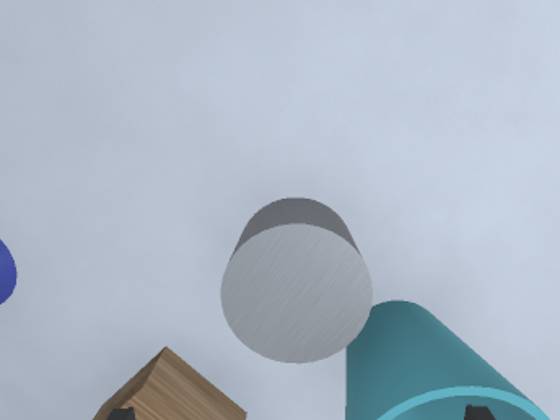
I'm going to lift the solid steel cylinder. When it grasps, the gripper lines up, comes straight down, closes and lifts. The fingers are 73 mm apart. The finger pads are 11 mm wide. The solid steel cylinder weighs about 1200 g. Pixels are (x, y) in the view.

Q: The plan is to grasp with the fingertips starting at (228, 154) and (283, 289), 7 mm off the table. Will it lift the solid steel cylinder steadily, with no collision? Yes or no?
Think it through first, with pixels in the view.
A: Way in: a finger hits the solid steel cylinder at (293, 333).
Answer: No
